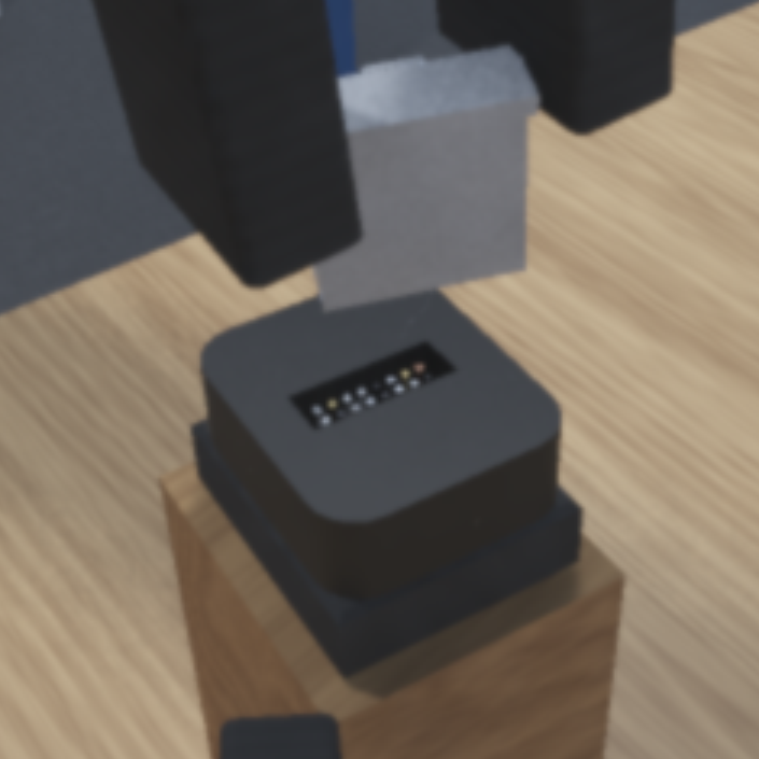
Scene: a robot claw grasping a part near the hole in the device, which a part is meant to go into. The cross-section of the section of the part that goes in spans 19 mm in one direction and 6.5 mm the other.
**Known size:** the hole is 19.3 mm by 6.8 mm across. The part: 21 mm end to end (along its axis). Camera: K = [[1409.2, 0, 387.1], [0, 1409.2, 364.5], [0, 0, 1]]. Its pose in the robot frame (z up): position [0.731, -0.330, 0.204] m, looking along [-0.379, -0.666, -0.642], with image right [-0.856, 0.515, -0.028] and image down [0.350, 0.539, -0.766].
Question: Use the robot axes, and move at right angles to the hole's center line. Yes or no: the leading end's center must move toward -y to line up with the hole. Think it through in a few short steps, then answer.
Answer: Move to the right ≈ -5.0 mm, along [-0.87, 0.50, 0.00]
Move further from the camera ≈ 18.9 mm, along [-0.50, -0.87, 0.00]
y: -5.0 × 0.5 + 18.9 × -0.87 = -18.9 mm
Answer: Yes
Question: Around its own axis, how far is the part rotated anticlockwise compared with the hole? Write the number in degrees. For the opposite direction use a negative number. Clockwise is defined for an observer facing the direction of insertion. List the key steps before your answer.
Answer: Across its leading end, its midline runs from (317,289) to (515,248)
Matched to the hole, that would run from (329,311) to (501,227)
So it's rolled about 19° clockwise
Answer: -19
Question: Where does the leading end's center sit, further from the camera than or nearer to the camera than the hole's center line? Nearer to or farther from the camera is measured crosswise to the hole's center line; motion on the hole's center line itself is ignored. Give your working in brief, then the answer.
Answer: Leading end at (417,268), hole at (373,383)
Gap along the axis ≈ 30.2 mm
Pushed straight in, it lands at (421,497)
Its miss has a component of 115.2 px nearer to the camera
Scale that way ≈ 6.1 px/mm
Offset = 115.2 / 6.1 = 18.9 mm
Answer: Nearer
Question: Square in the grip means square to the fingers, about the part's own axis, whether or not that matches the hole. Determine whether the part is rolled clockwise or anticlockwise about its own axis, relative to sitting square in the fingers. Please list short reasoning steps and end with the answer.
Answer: Across its leading end, its midline runs from (317,289) to (515,248)
Square in the fingers, that would run from (329,311) to (501,227)
So it's rolled about 19° clockwise
Answer: Clockwise
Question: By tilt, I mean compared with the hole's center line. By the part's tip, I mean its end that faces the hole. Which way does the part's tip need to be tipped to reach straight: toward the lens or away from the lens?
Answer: Toward the lens, by 10°.
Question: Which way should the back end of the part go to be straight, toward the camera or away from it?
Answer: Away from the camera, by 10°.
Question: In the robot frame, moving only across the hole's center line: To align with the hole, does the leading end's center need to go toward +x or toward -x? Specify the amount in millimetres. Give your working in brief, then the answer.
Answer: Move to the right ≈ -5.0 mm, along [-0.87, 0.50, 0.00]
Move further from the camera ≈ 18.9 mm, along [-0.50, -0.87, 0.00]
x: -5.0 × -0.87 + 18.9 × -0.5 = -5.1 mm
Answer: -x, 5.1 mm
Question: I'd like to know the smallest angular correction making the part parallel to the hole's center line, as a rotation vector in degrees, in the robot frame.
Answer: [7, -7, 0]
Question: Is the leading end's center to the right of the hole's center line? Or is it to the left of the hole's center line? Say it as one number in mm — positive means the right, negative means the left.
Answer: 5.0
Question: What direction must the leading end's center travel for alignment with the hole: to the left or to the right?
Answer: Left
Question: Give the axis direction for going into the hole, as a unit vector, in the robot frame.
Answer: [0.00, 0.00, -1.00]
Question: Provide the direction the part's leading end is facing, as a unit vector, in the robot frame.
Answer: [-0.11, -0.13, -0.99]
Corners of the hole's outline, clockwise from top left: (286,397), (427,340), (457,370), (314,430)
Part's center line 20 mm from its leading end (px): (406,98)
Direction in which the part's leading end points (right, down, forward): [0.06, 0.65, 0.76]
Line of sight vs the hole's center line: 49°
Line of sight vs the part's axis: 44°
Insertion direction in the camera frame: [0.03, 0.77, 0.64]
